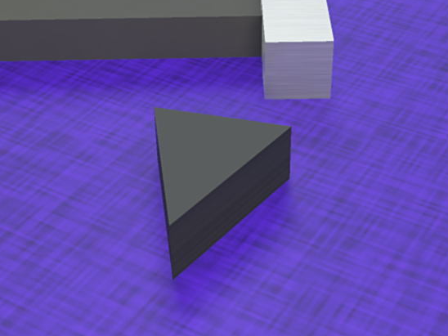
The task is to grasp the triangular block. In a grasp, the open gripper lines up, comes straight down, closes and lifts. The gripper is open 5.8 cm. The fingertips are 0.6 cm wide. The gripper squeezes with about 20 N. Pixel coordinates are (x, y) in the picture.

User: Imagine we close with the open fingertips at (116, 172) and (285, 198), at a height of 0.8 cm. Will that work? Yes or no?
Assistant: Yes
